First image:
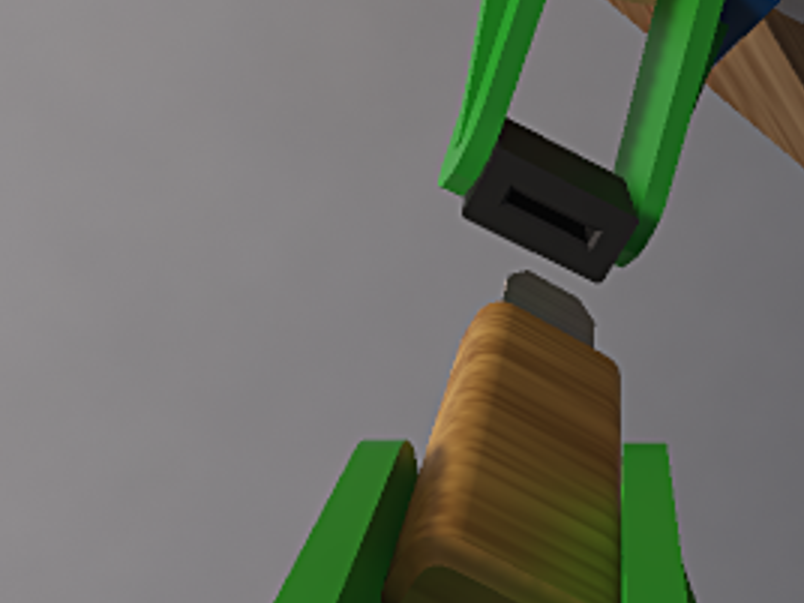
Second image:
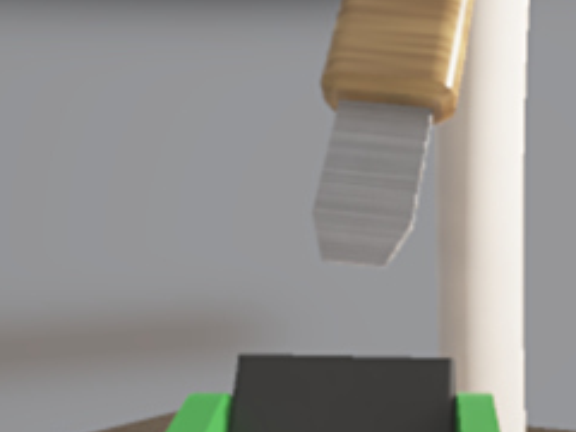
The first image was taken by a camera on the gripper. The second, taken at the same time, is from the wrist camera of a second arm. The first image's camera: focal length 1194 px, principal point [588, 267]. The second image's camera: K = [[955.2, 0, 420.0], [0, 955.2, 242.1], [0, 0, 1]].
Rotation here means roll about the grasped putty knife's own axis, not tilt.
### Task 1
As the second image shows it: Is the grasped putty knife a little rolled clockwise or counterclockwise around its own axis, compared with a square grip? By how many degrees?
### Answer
30° counterclockwise
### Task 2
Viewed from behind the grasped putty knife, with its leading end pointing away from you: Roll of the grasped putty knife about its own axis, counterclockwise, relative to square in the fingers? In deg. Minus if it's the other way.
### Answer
-30
